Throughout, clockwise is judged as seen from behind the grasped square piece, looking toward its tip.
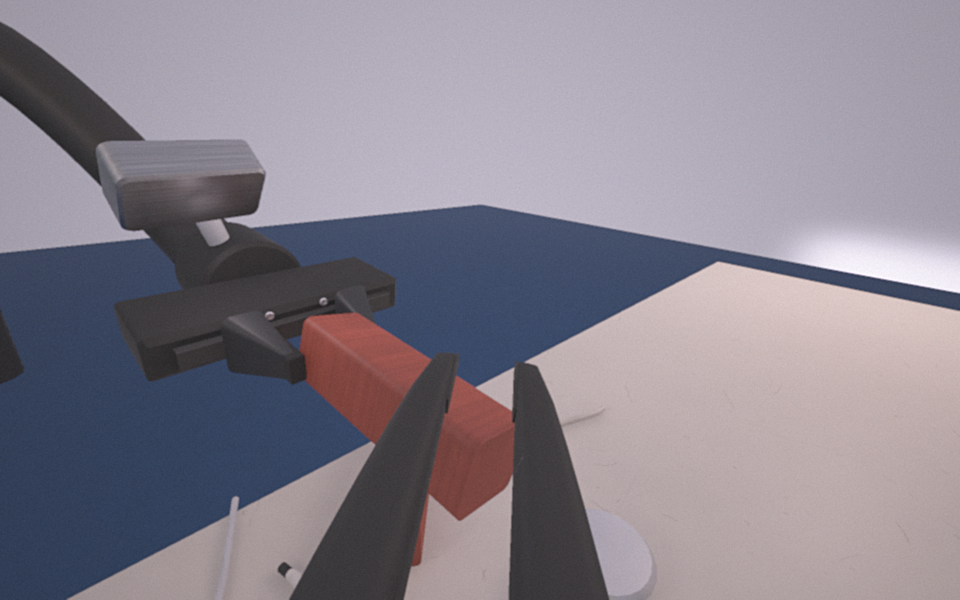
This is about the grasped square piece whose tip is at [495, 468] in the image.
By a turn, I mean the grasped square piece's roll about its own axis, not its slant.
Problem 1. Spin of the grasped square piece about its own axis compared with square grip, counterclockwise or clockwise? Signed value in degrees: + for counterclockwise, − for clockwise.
13
